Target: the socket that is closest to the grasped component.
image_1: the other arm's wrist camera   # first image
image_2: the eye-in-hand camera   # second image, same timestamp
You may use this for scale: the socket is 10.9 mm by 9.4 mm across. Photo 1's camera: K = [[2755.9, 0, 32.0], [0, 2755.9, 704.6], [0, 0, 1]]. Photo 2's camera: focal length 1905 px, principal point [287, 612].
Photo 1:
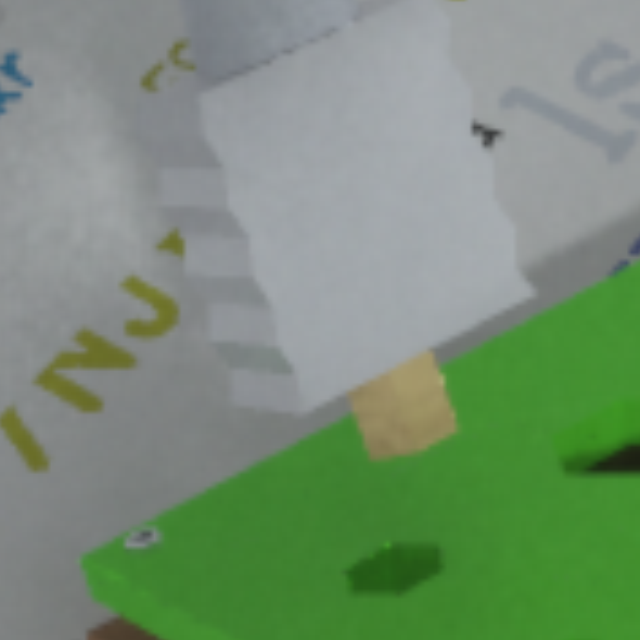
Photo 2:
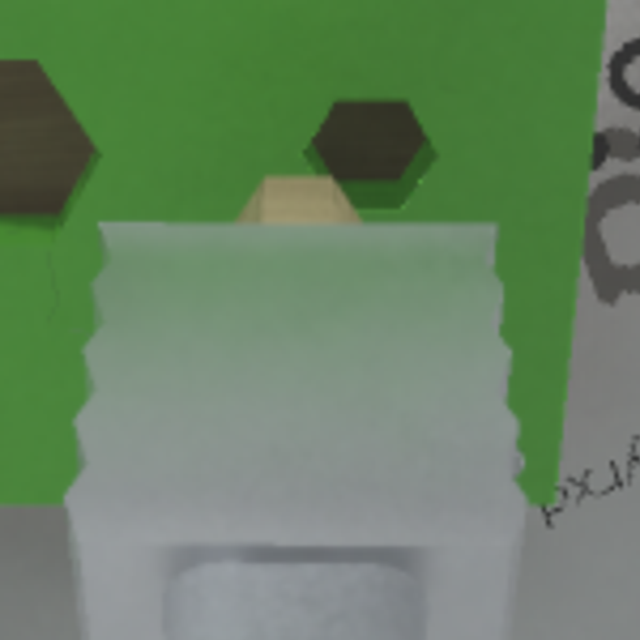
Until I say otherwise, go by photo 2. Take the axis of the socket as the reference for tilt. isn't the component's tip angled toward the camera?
yes

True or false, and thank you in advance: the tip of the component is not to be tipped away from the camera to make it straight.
False

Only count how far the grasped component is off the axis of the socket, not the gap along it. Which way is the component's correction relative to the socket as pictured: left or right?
Right

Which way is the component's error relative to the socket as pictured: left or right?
Left
